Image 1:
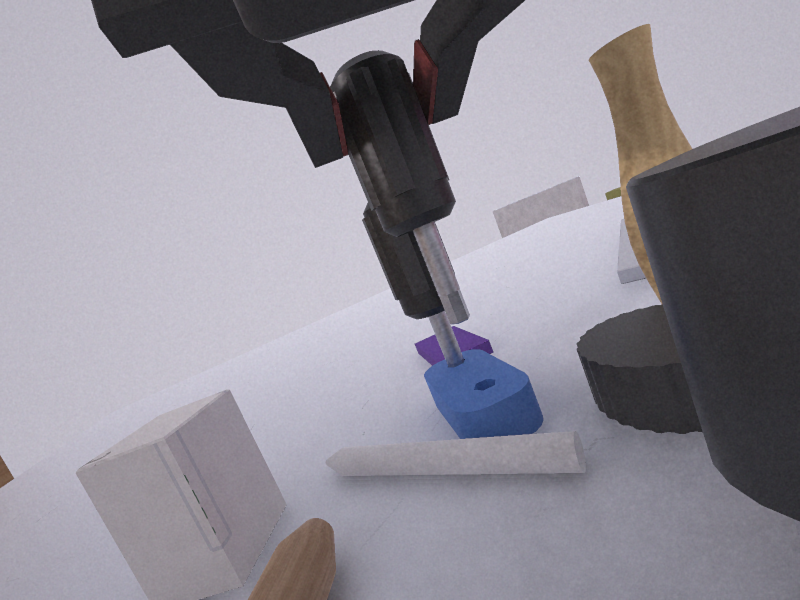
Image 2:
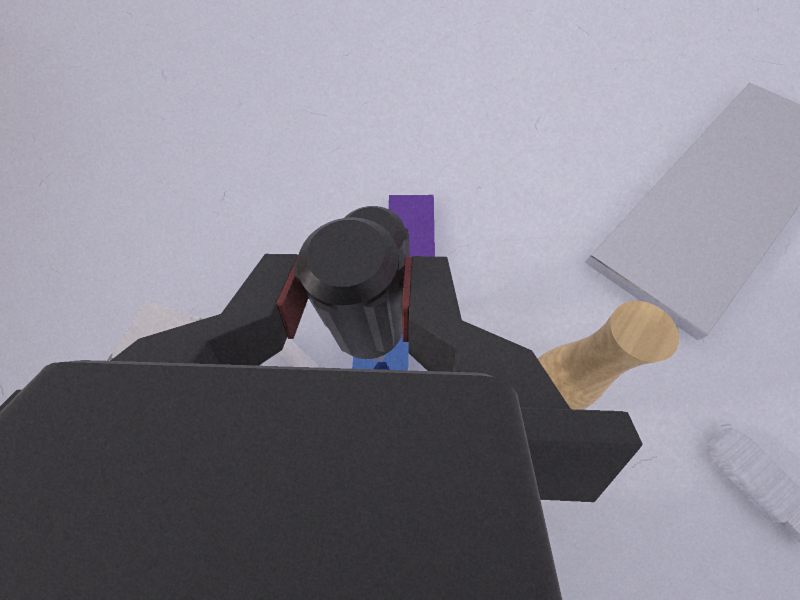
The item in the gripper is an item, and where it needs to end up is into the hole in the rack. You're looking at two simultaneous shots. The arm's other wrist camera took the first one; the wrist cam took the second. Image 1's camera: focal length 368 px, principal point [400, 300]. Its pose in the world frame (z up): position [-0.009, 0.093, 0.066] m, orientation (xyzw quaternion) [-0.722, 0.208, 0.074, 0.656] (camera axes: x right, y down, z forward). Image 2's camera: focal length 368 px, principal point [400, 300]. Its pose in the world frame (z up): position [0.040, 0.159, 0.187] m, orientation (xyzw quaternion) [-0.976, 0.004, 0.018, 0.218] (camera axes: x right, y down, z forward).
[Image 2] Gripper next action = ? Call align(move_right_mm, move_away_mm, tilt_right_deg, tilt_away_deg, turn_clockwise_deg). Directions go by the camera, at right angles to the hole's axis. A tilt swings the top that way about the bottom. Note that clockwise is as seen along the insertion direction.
align(-0.4, 0.0, 0, 0, 0)

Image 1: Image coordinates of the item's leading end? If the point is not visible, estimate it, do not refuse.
[460, 320]

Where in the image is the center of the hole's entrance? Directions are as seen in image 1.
[484, 384]

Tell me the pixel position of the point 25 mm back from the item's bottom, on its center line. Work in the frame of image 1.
[431, 247]

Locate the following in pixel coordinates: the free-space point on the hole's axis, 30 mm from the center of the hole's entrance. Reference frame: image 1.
[451, 300]

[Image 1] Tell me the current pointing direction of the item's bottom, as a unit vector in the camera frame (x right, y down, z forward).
[0.38, 0.92, 0.13]

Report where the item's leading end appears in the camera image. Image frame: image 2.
[377, 355]

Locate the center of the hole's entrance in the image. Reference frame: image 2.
[381, 369]

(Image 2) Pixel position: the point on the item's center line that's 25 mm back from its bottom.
[371, 335]

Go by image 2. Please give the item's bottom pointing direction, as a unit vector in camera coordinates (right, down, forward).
[0.04, 0.42, 0.90]

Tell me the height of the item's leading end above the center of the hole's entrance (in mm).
23

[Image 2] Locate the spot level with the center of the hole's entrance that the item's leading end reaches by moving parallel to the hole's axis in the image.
[382, 369]

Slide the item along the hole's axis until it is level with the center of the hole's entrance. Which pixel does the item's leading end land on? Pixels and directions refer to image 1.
[485, 384]

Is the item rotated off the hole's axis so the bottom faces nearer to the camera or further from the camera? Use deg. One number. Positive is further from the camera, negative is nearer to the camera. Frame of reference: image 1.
0
